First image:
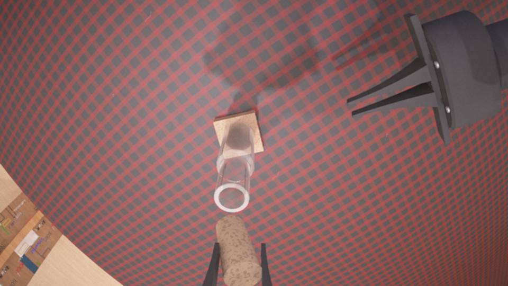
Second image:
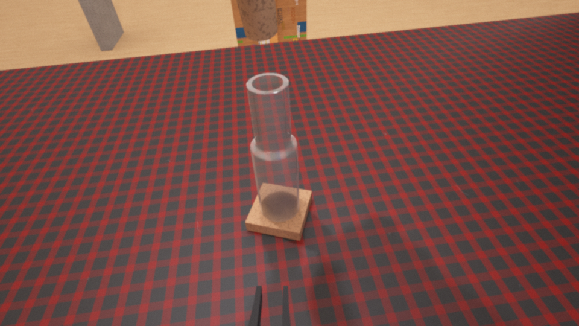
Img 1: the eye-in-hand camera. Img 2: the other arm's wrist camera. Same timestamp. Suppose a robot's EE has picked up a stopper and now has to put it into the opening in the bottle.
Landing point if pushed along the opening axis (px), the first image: x=232, y=198
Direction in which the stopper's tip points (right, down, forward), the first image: [-0.23, -0.33, 0.92]

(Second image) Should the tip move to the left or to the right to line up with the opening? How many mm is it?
Right, 0.5 mm
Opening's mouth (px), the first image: x=231, y=198
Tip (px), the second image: x=261, y=31
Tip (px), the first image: x=230, y=226
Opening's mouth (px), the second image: x=267, y=82
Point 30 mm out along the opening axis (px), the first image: x=228, y=227
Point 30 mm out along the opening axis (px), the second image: x=262, y=30
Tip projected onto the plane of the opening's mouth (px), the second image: x=266, y=83
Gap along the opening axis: 29.8 mm
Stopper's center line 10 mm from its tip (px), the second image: x=258, y=12
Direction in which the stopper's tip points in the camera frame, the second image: [0.09, 0.56, 0.83]

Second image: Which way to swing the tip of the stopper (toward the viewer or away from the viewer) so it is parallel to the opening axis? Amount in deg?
Toward, 13 degrees

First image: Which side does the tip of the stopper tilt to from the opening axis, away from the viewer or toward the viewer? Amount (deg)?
Away, 6 degrees
